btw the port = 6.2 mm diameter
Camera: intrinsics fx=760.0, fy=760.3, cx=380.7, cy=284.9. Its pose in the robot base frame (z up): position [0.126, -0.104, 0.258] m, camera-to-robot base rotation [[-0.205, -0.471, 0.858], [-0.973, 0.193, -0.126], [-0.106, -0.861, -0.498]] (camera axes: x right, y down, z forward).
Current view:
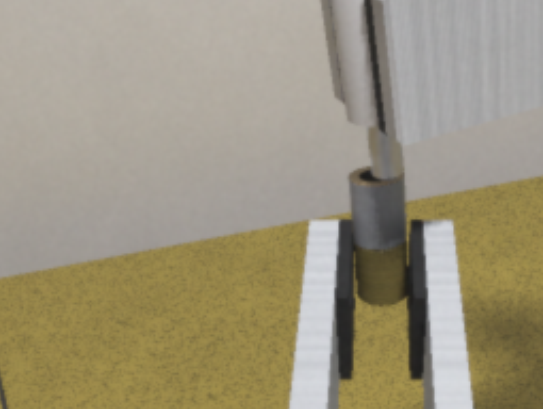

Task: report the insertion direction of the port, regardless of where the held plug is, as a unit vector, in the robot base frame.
[0.00, 0.06, -1.00]
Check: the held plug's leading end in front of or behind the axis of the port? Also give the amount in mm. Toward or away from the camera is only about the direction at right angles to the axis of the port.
4 mm in front
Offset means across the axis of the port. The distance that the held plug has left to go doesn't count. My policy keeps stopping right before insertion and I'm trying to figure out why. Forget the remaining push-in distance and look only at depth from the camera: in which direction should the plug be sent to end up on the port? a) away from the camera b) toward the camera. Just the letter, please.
a
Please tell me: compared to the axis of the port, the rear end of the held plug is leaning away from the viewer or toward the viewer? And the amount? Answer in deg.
3 deg toward
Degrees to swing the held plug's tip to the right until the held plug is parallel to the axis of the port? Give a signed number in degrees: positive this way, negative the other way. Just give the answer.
-3
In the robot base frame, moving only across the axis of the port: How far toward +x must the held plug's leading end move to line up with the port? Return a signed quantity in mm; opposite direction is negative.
4
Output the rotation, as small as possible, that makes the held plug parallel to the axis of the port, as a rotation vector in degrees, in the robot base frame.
[4, 3, 0]
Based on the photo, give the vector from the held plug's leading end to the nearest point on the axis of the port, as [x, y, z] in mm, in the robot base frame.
[4.4, 1.3, 0.1]
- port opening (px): x=376, y=175
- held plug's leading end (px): x=388, y=175
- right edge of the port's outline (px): x=394, y=174
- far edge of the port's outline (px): x=376, y=169
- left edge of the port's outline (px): x=358, y=176
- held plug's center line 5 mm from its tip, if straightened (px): x=387, y=147
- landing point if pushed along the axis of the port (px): x=388, y=183
